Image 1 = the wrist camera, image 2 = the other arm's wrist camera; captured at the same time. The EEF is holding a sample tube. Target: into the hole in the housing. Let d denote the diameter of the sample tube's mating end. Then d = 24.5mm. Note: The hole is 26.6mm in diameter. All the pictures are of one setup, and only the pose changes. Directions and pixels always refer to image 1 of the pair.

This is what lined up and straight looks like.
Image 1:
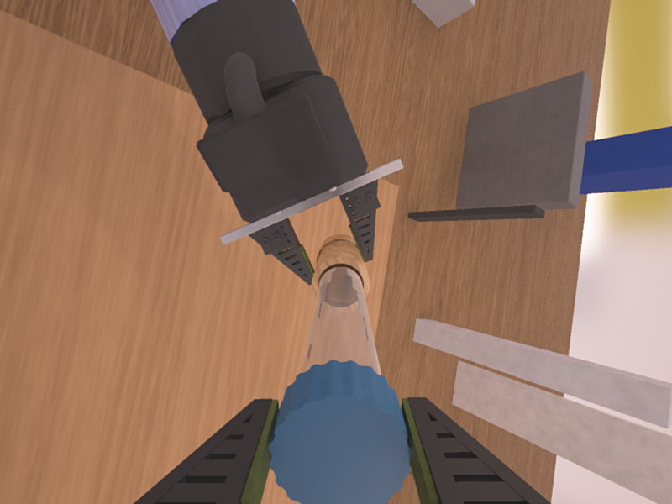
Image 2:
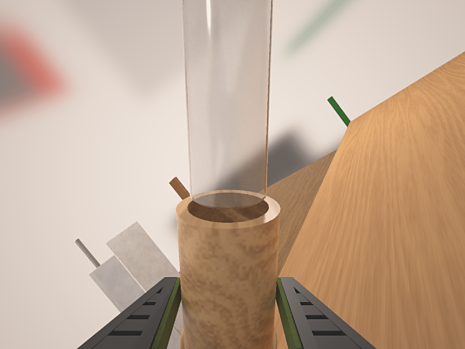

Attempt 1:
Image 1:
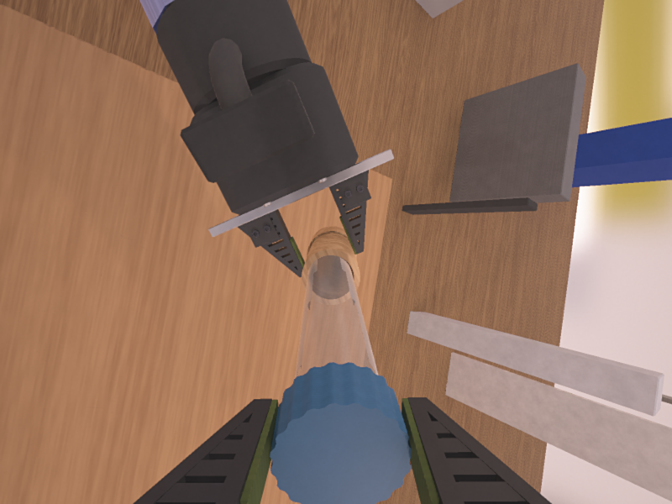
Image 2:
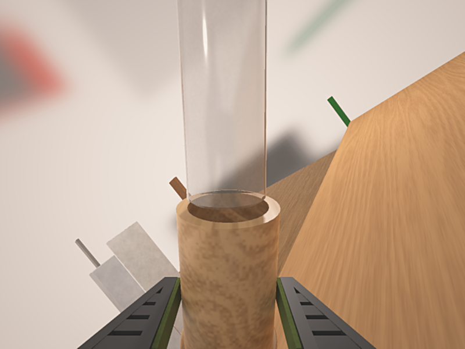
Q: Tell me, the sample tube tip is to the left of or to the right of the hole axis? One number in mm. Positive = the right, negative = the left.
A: -1
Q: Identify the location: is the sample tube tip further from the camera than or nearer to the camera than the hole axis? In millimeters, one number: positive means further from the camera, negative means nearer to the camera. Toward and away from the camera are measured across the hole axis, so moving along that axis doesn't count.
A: -2
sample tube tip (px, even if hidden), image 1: (329, 275)
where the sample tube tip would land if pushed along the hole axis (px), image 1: (329, 273)
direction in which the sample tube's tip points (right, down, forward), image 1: [-0.04, -0.28, 0.96]

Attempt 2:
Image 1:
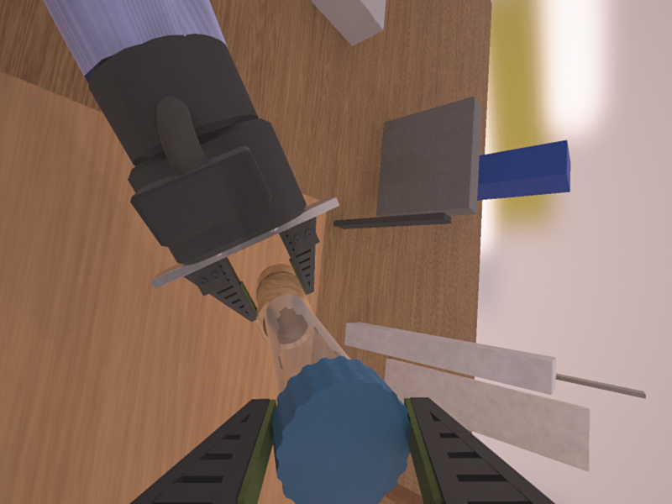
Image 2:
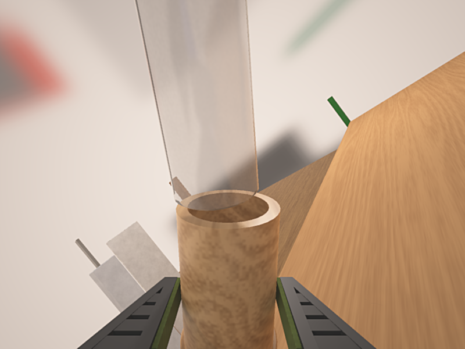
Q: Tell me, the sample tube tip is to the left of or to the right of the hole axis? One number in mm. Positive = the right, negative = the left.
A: 1
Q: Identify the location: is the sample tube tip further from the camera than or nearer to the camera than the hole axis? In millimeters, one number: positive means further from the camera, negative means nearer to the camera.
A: -7
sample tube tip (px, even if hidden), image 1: (286, 315)
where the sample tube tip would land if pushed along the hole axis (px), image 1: (286, 311)
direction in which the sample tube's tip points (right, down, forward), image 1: [-0.27, -0.06, 0.96]
